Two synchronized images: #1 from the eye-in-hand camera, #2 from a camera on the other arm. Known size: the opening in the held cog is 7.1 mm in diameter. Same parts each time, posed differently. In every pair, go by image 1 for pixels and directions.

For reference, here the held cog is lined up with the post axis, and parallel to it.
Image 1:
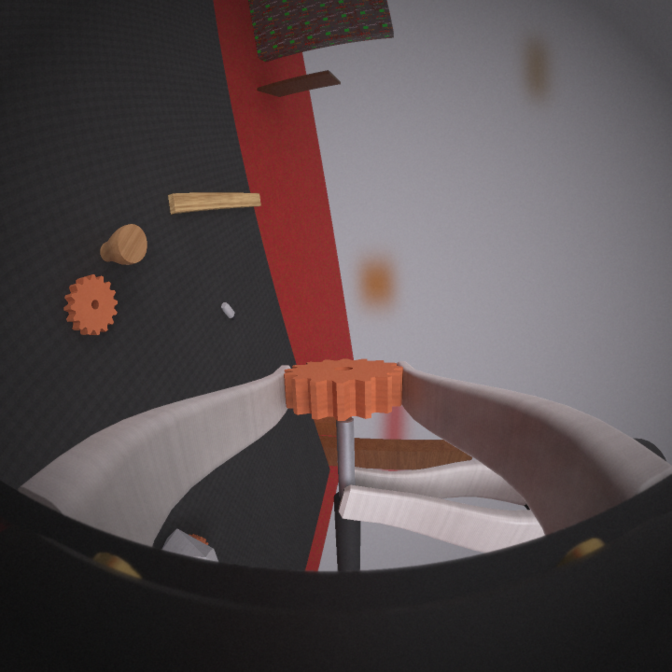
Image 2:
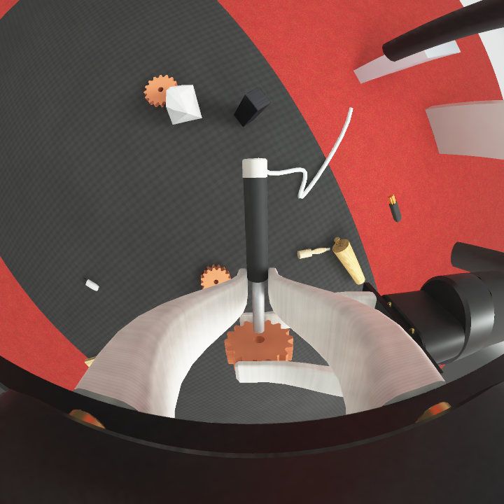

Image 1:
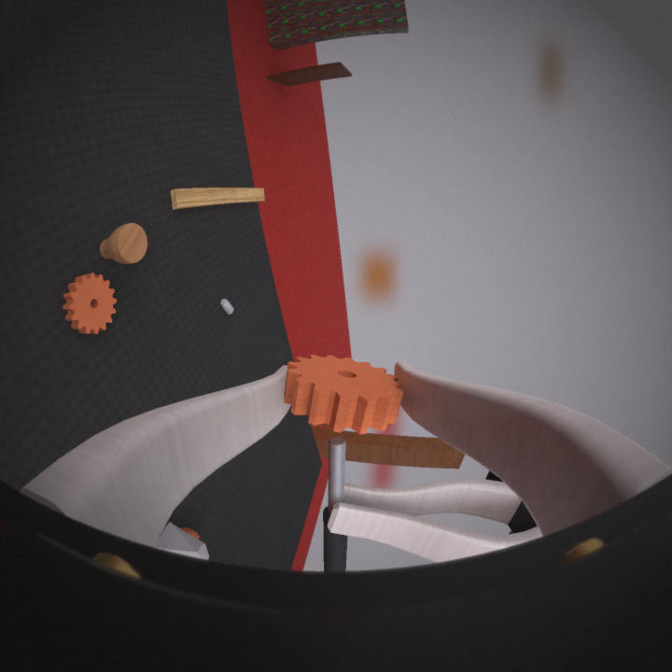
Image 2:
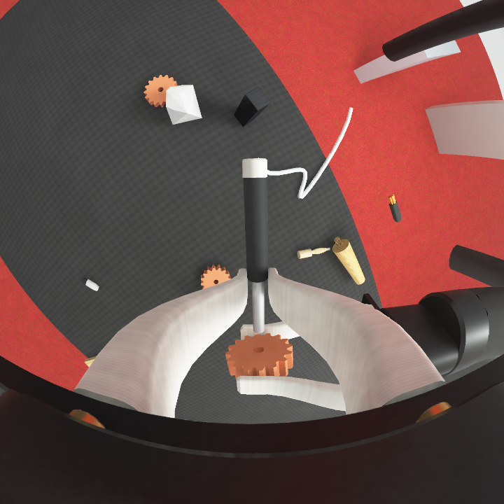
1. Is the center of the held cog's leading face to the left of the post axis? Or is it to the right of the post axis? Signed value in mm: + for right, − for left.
1.2
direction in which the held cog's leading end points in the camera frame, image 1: [-0.18, 0.96, 0.21]

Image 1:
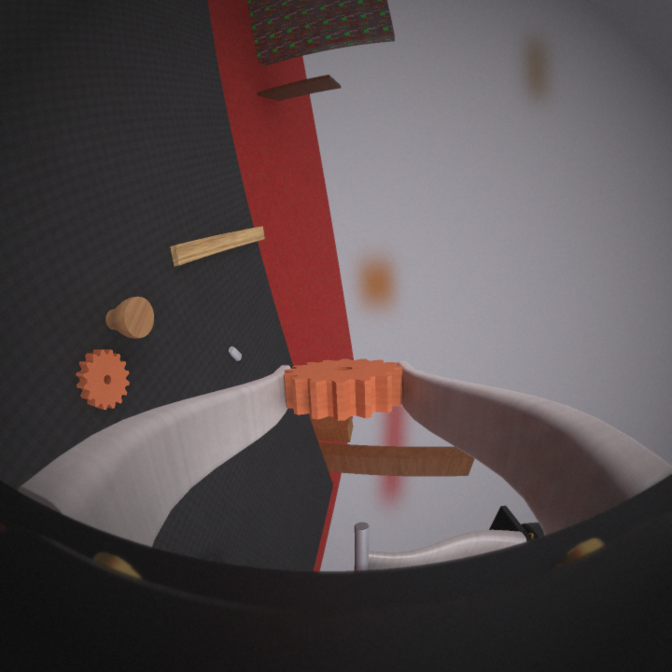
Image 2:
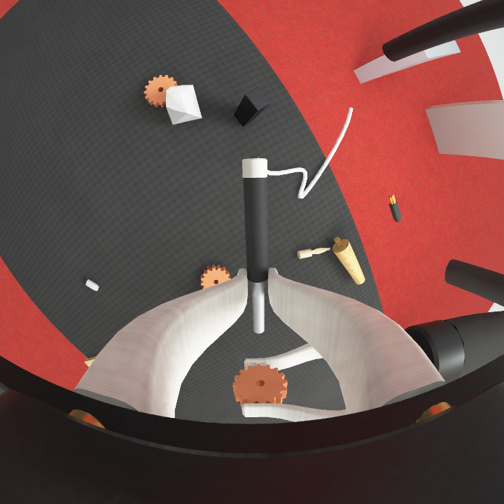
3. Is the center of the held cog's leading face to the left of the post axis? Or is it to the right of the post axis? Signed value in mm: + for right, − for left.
-6.2
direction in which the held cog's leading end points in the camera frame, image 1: [0.04, 1.00, 0.09]

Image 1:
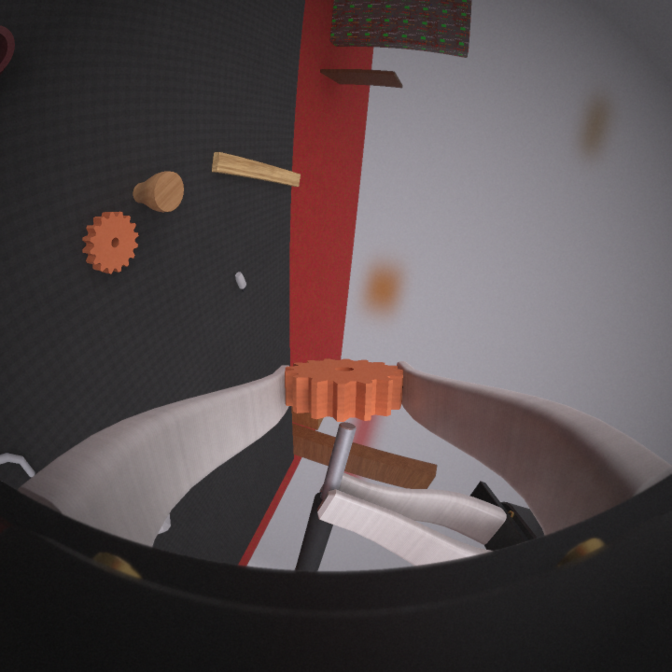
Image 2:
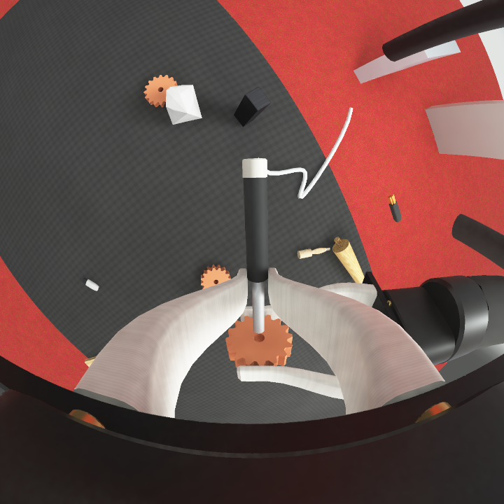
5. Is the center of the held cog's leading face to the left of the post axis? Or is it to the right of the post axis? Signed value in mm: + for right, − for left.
-4.0
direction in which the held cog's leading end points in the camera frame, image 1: [-0.02, 0.99, 0.10]

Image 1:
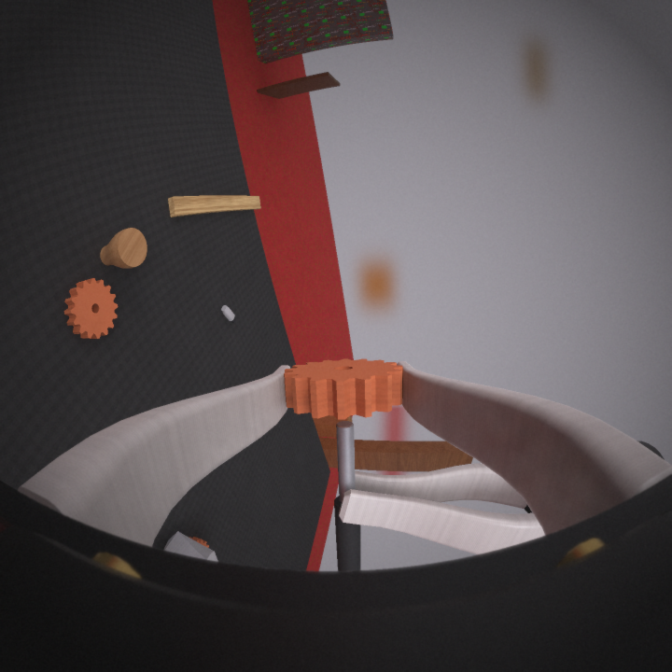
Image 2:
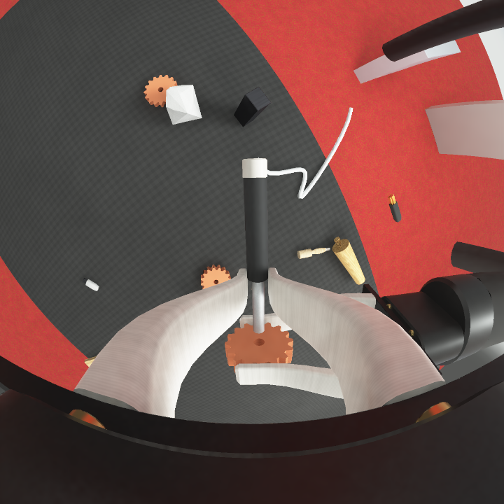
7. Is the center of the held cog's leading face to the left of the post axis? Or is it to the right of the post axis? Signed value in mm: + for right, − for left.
0.1
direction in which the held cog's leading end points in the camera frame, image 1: [0.04, 1.00, 0.08]

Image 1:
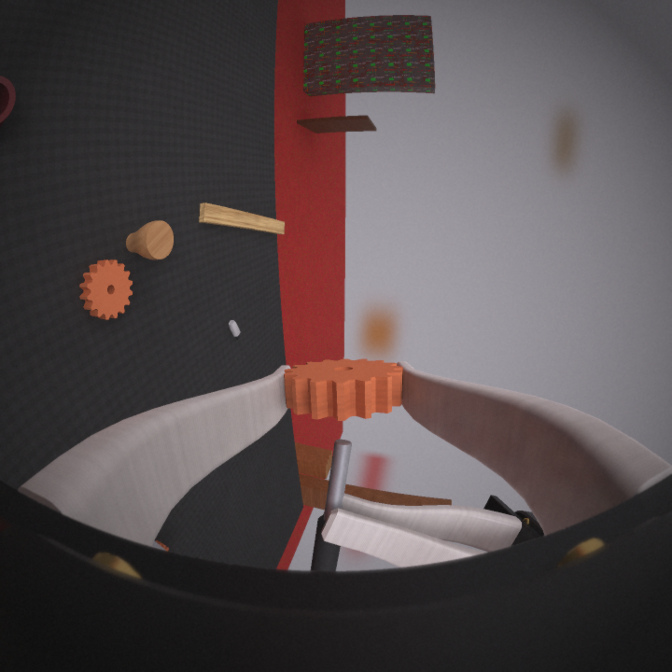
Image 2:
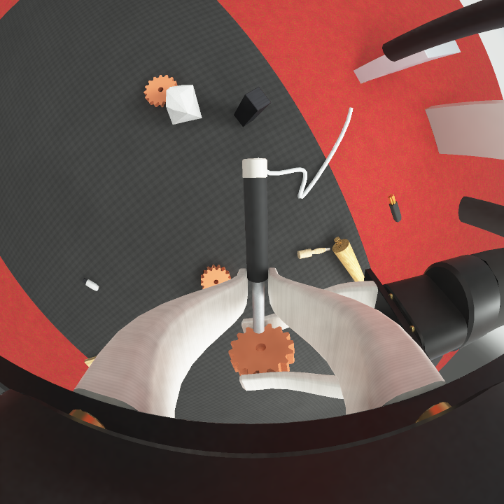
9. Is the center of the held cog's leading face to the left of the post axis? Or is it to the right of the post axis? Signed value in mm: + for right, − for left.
-1.9
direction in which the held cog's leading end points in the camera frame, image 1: [0.04, 1.00, 0.09]
